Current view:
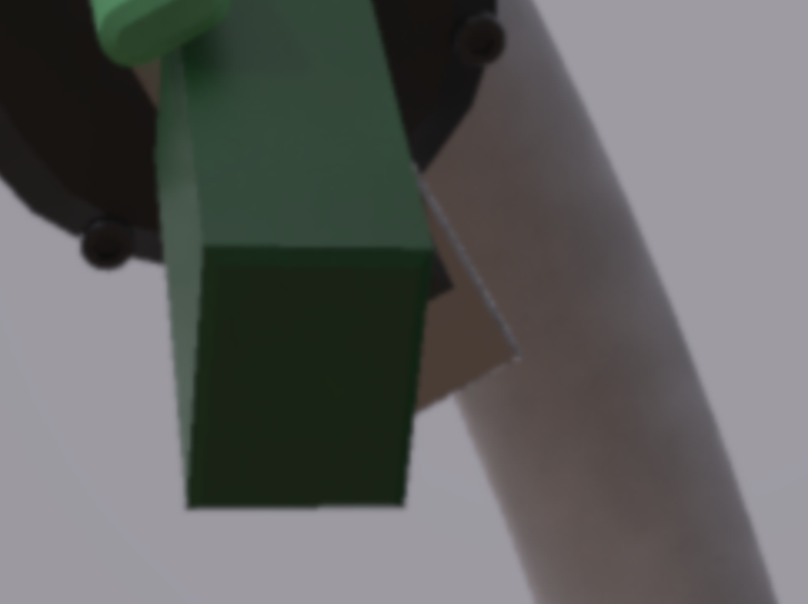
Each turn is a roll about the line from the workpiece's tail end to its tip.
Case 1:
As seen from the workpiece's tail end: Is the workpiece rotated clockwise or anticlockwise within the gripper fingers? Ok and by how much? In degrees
anticlockwise, 32°
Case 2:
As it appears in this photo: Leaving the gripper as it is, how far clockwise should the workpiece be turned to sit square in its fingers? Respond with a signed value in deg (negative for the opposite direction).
-32
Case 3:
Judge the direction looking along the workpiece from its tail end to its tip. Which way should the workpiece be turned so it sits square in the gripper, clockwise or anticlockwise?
clockwise
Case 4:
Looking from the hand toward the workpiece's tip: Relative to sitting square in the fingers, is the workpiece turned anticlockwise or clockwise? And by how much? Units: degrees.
anticlockwise, 32°
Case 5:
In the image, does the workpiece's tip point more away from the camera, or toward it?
toward
